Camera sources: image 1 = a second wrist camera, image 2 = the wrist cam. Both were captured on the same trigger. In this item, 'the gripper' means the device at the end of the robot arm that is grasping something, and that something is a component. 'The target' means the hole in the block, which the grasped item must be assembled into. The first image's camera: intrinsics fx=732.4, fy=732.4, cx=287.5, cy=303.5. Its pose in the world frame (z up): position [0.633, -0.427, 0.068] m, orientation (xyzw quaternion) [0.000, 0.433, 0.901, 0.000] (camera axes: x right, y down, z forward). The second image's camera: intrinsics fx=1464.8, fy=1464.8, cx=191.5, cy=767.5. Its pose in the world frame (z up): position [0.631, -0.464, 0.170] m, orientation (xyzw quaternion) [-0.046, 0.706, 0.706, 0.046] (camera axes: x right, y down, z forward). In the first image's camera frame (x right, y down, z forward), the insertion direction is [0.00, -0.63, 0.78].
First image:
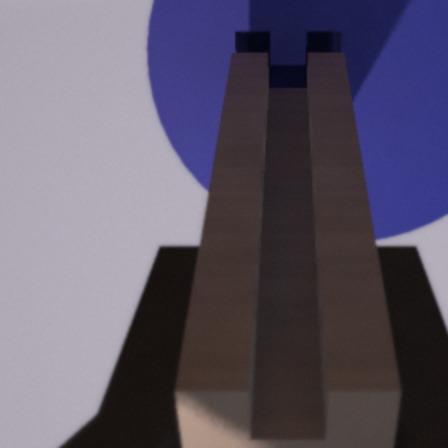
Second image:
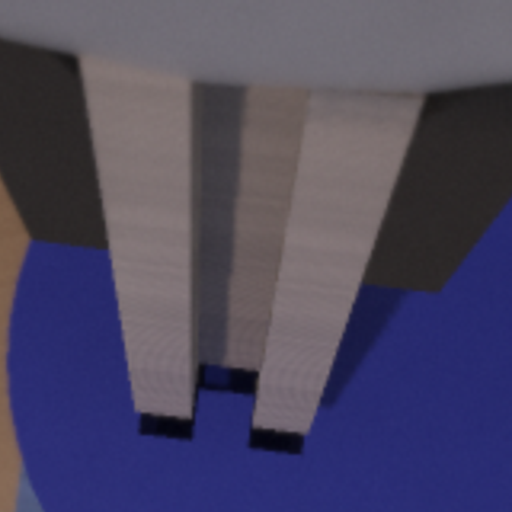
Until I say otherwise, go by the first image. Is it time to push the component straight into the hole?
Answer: Yes. It's lined up and straight, so push it straight in.
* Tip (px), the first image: (288, 105)
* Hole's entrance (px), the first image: (288, 83)
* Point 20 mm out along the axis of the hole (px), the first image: (288, 129)
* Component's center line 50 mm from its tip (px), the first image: (288, 269)
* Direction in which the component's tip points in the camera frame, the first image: [0.00, -0.63, 0.78]
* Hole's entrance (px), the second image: (230, 362)
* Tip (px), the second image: (232, 336)
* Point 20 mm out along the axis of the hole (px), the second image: (235, 309)
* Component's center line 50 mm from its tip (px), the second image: (251, 143)
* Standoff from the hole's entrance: 1.05 cm
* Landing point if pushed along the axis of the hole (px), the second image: (230, 362)
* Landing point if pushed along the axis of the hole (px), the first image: (288, 83)
